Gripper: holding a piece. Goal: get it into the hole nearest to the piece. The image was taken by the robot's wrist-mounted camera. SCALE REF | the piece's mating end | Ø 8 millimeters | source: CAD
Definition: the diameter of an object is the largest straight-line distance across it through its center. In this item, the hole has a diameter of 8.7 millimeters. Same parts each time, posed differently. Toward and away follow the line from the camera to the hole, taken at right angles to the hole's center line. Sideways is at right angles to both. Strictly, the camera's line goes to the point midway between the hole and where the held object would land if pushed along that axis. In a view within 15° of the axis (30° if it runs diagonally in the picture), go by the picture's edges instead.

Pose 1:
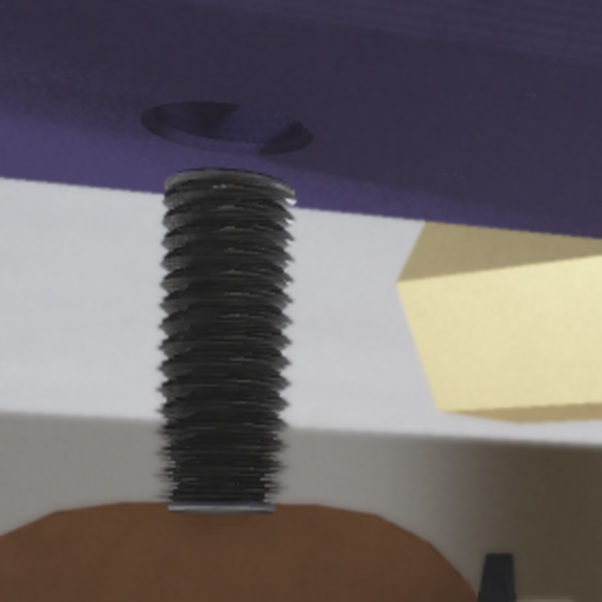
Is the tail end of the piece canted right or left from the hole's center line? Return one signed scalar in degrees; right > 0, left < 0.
1

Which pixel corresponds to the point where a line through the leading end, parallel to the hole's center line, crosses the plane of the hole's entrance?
(232, 137)

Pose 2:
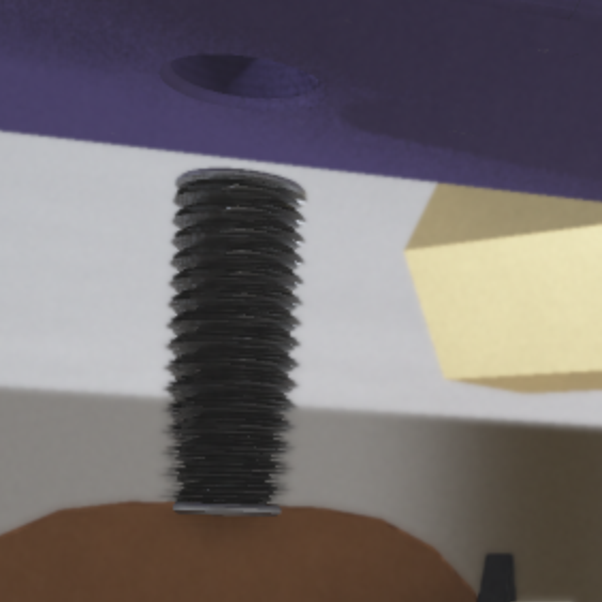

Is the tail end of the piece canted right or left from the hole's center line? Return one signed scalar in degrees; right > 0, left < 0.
0

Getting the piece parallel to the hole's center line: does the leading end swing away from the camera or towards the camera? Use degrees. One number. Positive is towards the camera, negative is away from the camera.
0

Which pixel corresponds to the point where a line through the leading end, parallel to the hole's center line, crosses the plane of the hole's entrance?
(247, 84)

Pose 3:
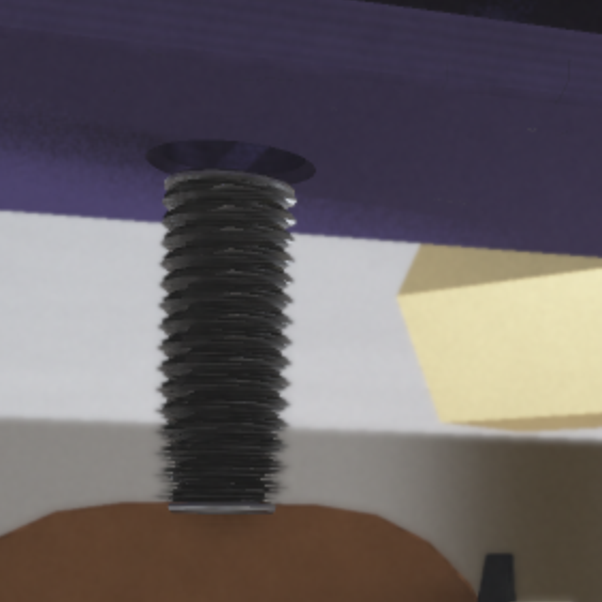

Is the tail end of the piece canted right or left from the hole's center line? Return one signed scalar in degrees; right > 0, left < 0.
0

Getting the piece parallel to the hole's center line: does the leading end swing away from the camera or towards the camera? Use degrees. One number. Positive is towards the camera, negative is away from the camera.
0

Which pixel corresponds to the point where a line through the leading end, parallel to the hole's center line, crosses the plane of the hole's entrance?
(231, 166)

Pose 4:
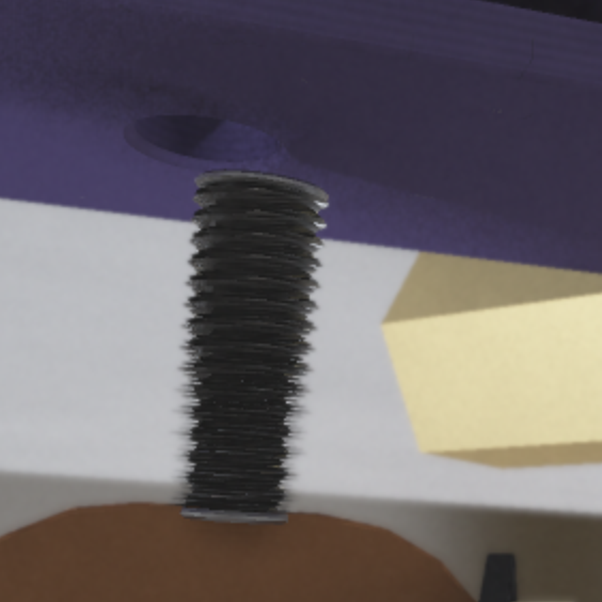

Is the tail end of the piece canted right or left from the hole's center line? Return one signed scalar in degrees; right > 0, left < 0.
-1

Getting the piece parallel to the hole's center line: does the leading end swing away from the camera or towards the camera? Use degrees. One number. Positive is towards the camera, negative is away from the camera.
-7

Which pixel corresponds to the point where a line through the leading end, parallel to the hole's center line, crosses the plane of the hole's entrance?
(266, 132)

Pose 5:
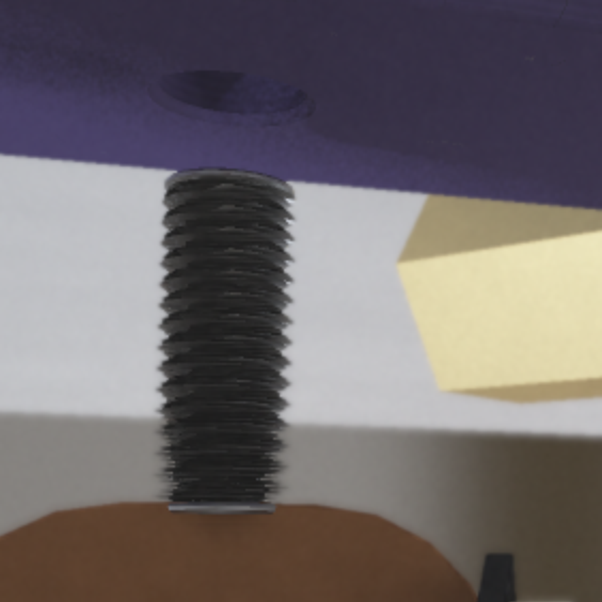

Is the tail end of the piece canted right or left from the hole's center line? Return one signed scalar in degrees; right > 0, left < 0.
0

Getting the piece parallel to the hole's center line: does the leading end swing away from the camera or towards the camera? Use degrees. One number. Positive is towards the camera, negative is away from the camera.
0

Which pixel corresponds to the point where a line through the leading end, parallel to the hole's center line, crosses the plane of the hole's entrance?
(233, 100)

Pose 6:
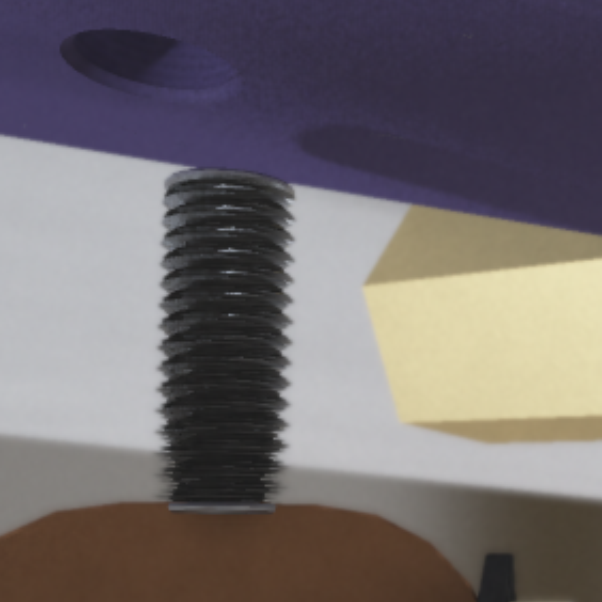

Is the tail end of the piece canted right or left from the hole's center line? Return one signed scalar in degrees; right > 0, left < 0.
5

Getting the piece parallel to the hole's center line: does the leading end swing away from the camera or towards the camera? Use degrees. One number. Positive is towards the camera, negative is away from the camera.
-2

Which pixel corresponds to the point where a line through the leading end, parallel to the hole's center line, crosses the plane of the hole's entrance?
(238, 114)

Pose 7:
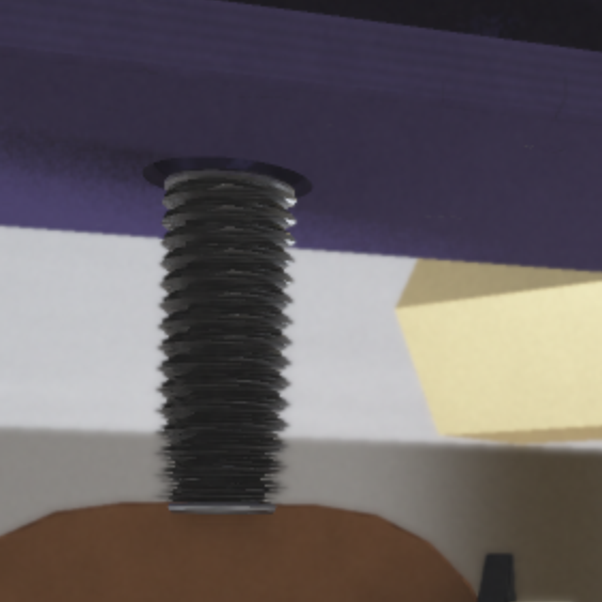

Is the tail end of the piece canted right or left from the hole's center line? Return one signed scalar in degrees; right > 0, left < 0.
0

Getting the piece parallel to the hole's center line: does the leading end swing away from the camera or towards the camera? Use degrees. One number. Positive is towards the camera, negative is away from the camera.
0

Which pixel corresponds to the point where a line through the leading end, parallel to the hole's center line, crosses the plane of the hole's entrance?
(230, 182)

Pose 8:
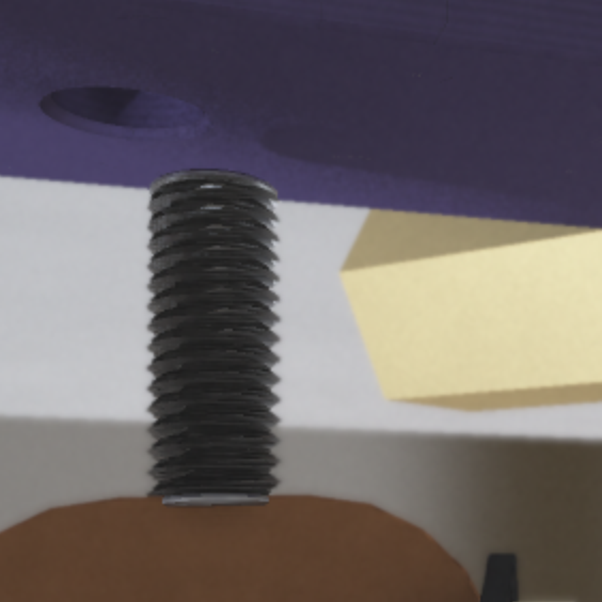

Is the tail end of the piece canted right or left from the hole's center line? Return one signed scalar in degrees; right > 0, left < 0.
2

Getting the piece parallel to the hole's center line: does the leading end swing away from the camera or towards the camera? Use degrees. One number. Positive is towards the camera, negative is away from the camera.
4

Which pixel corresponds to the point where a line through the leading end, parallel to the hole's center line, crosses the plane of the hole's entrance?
(216, 126)
